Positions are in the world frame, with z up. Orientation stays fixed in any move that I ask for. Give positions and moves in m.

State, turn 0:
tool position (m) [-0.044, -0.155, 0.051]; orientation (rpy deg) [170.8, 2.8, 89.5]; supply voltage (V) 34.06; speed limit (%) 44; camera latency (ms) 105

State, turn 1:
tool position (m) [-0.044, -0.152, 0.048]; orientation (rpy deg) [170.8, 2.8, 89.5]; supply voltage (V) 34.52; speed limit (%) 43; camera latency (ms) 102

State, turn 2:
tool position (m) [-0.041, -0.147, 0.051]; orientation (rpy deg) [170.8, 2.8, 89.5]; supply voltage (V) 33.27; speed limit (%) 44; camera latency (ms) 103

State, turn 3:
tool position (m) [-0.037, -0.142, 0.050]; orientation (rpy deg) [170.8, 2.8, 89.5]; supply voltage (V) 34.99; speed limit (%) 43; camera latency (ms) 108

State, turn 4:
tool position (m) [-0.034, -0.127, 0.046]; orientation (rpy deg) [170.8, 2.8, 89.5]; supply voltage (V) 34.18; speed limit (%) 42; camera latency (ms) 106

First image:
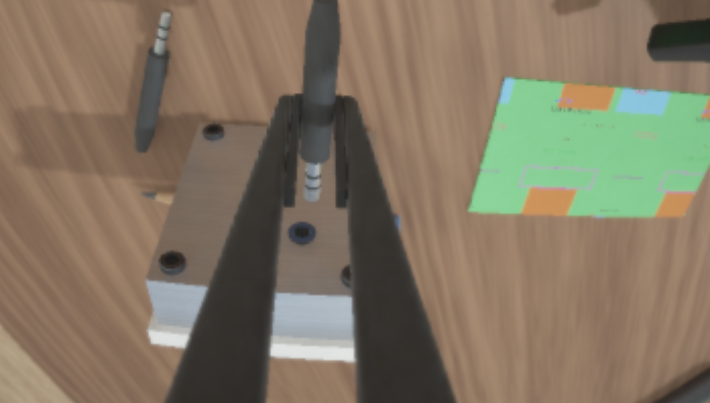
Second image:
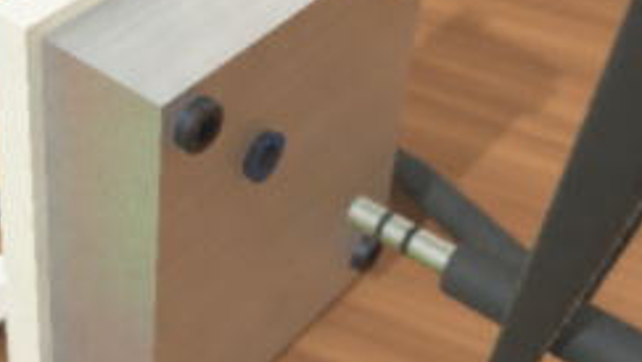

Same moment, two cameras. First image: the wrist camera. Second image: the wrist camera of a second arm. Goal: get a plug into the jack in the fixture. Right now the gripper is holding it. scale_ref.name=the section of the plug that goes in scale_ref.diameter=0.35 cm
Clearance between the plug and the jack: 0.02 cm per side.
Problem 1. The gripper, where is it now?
[-0.034, -0.127, 0.046]

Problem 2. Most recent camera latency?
106 ms
